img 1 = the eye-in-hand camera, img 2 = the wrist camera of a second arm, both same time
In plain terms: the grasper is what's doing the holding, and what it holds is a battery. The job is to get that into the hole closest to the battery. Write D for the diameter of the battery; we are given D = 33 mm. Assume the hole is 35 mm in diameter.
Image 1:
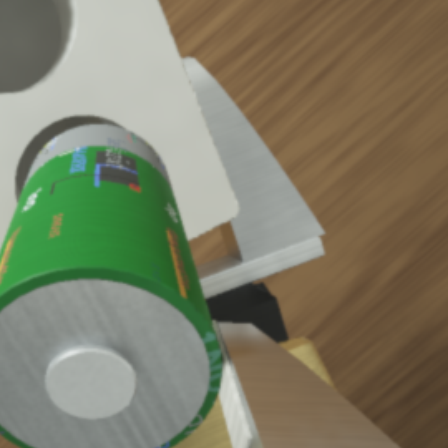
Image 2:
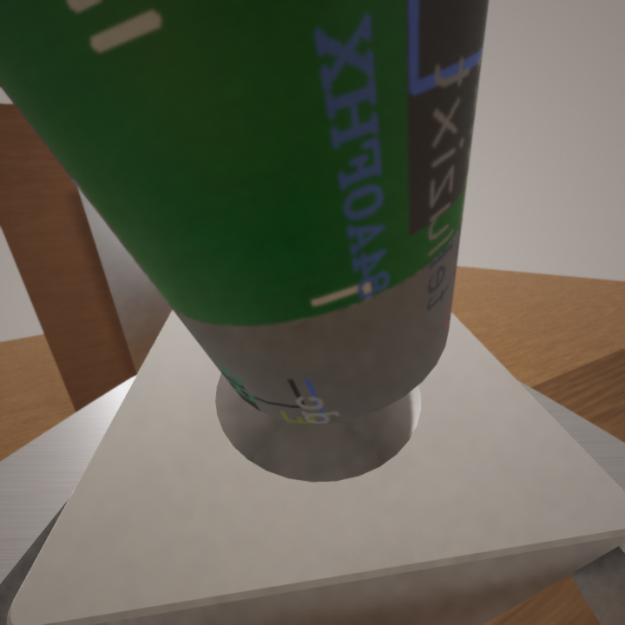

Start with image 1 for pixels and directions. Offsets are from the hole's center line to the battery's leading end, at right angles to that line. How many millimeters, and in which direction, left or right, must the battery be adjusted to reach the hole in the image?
1.4 mm, left

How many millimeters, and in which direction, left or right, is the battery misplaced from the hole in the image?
1.4 mm, right

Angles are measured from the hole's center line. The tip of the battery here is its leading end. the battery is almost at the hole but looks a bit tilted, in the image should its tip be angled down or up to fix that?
its tip should be angled down.

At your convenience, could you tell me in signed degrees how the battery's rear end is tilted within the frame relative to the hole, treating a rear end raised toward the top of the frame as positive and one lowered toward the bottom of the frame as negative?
-12°

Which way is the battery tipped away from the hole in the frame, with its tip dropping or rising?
rising

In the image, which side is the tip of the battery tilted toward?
Right
